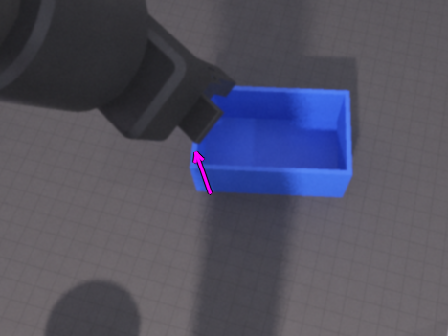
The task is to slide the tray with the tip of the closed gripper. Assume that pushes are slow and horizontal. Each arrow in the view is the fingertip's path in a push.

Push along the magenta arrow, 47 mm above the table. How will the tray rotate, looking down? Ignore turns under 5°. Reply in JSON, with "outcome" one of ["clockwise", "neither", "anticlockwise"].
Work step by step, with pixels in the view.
The push goes from (210, 193) to (196, 153).
In the view, it goes mostly up.
The center of mass is at (271, 144). Projected to the push's height, it's at (272, 132).
The push's line passes left of the center of mass.
Pushing up, left of the center of mass, turns it clockwise.
Answer: {"outcome": "clockwise"}
